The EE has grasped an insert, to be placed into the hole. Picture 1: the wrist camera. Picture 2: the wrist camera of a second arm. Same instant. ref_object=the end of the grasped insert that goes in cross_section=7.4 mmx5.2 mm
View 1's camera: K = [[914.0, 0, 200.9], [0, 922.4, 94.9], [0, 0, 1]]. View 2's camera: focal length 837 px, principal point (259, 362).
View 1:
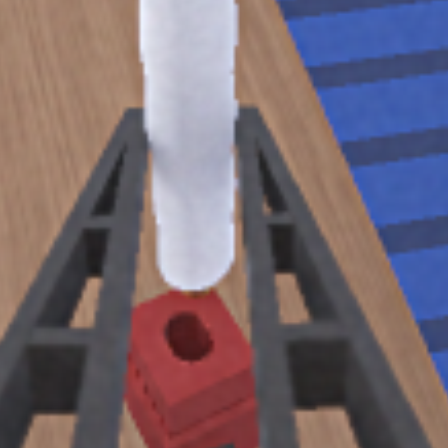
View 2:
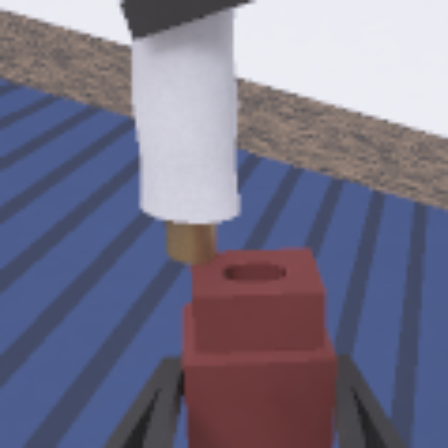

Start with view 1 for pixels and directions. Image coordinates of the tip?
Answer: (197, 278)

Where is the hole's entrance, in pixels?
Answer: (188, 336)

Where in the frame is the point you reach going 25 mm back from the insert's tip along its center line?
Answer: (193, 165)

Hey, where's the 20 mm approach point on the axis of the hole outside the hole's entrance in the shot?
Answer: (183, 249)

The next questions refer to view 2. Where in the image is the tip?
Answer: (191, 255)

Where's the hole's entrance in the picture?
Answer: (254, 271)

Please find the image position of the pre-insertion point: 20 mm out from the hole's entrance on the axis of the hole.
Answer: (253, 117)

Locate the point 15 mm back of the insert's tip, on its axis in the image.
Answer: (186, 146)

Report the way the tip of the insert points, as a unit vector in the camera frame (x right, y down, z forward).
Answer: [0.00, 0.86, 0.50]

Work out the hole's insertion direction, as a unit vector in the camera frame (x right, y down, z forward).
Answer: [0.00, 0.86, 0.50]

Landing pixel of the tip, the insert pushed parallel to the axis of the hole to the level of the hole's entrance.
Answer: (191, 256)

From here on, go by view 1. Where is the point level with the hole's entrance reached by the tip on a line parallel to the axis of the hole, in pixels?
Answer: (197, 279)

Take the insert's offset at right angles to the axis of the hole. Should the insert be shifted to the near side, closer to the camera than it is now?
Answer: Yes

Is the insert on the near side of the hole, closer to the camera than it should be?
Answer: No

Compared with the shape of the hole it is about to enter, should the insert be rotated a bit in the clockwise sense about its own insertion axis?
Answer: No

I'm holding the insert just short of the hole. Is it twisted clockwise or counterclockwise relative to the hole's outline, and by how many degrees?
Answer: Clockwise, 42 degrees.

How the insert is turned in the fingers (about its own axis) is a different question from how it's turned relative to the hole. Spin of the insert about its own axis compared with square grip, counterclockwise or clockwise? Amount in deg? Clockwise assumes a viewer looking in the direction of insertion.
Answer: clockwise, 15 degrees

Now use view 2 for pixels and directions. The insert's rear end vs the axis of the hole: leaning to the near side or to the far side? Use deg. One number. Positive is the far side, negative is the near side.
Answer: 0

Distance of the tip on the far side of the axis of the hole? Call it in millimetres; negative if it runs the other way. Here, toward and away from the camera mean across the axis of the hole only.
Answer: 5.4
